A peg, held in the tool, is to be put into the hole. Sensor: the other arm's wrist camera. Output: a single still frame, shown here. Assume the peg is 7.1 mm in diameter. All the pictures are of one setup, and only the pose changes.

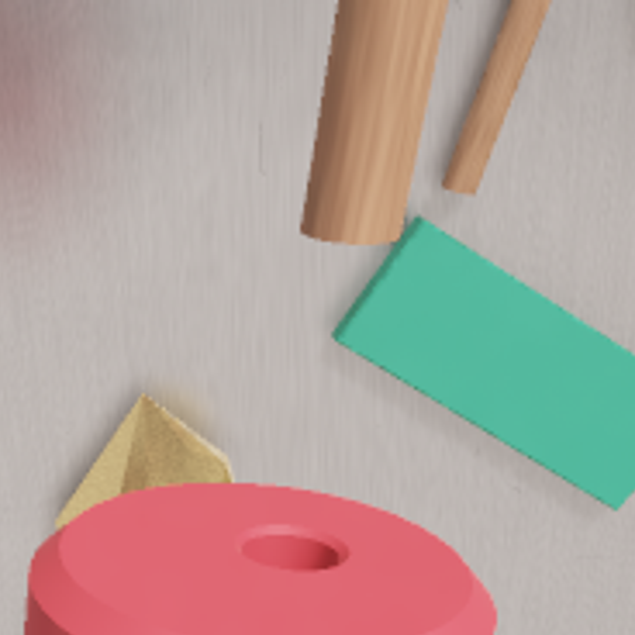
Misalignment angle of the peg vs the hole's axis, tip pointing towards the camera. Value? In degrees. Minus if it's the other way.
0
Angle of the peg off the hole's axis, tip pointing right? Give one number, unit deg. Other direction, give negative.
0
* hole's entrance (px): (291, 547)

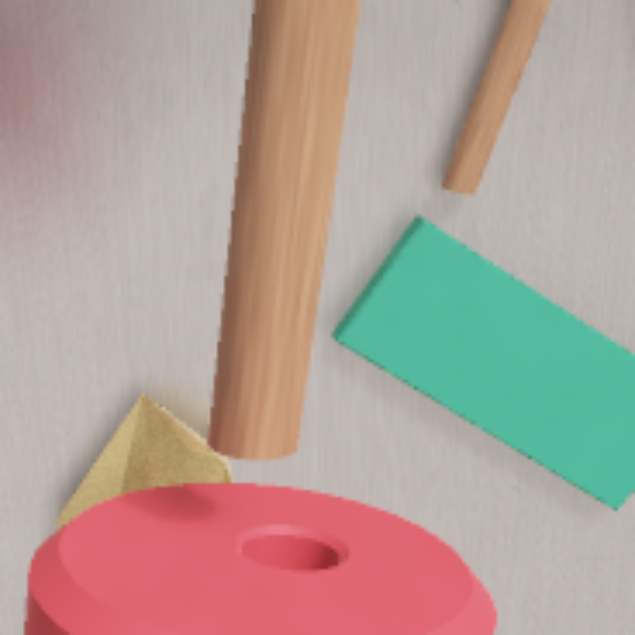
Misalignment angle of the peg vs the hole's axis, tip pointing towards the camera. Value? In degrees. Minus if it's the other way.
0
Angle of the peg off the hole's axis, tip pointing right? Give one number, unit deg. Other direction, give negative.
2
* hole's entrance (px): (291, 547)

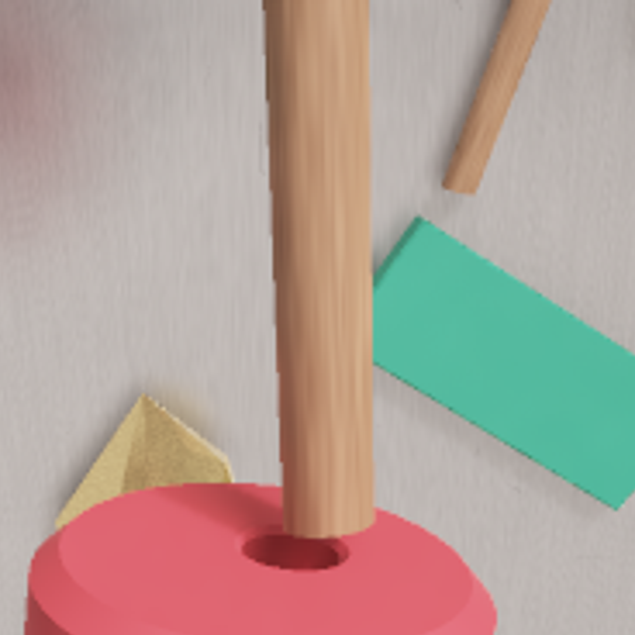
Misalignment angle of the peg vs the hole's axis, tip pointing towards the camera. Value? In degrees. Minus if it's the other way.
5
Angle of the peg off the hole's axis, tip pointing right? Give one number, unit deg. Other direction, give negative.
12
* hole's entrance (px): (291, 547)

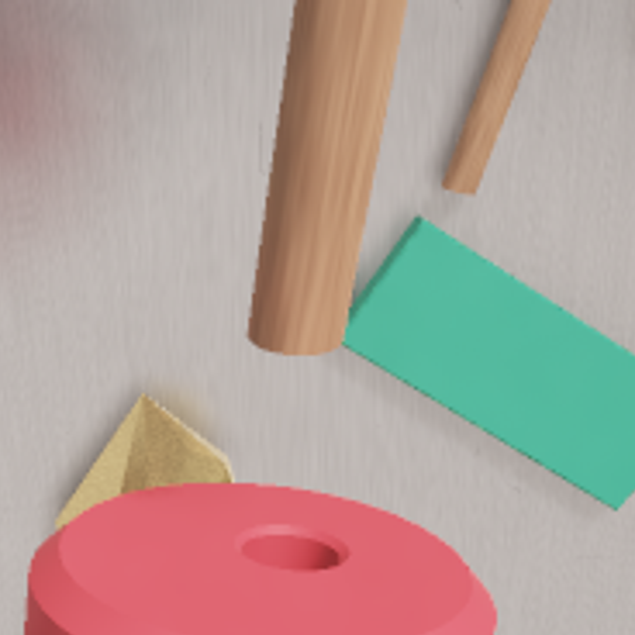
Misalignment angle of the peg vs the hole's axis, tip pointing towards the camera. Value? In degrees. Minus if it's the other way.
-7
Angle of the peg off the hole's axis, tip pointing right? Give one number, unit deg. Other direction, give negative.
0
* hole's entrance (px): (291, 547)

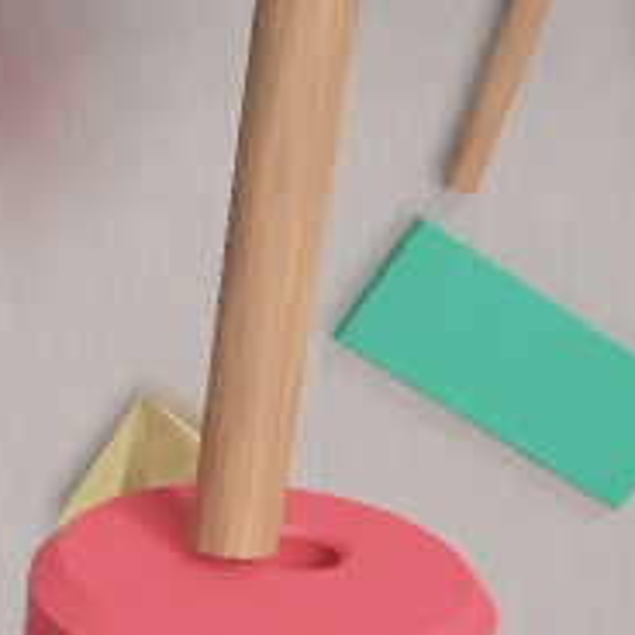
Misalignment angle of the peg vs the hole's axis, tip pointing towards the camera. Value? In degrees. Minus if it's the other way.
11
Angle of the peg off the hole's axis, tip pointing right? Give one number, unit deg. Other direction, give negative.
1
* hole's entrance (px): (291, 547)

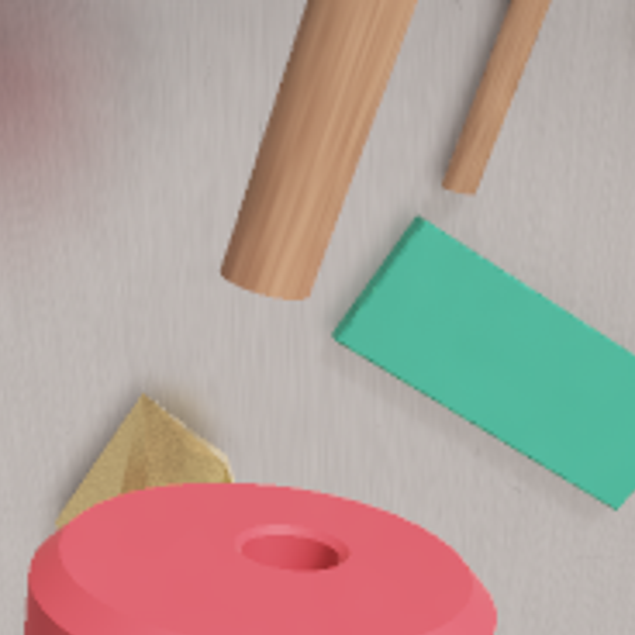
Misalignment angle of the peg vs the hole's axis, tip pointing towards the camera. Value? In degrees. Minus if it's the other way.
-1
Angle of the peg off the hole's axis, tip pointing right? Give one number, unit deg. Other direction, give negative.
-11
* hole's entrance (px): (291, 547)

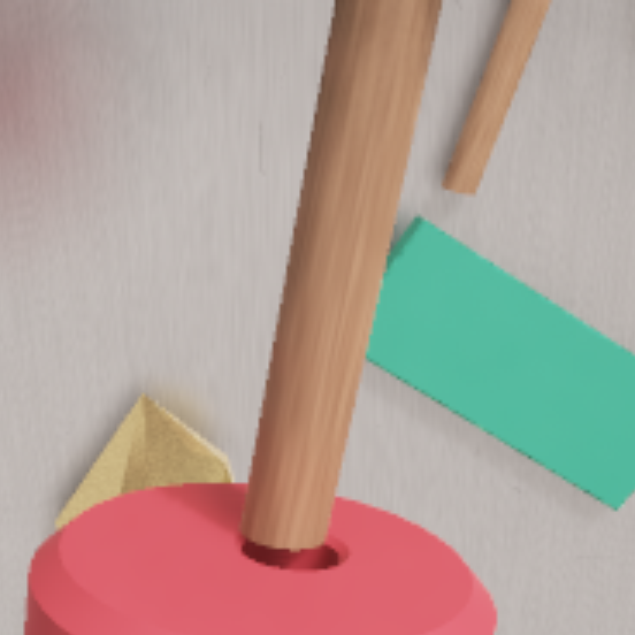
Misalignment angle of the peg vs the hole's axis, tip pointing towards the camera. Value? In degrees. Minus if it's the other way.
1
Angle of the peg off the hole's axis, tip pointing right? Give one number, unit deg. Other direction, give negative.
-1
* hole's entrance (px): (291, 547)

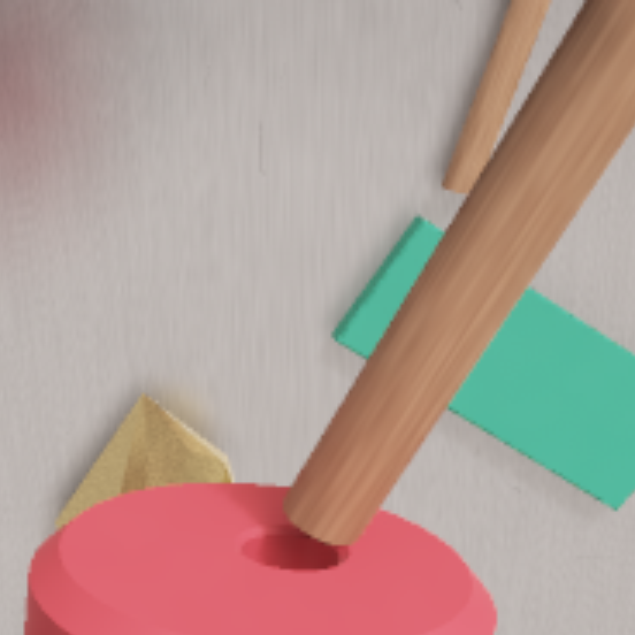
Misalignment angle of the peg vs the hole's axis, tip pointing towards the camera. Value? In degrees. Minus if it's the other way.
-7
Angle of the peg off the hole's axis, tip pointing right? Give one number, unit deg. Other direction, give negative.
-20
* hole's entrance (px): (291, 547)
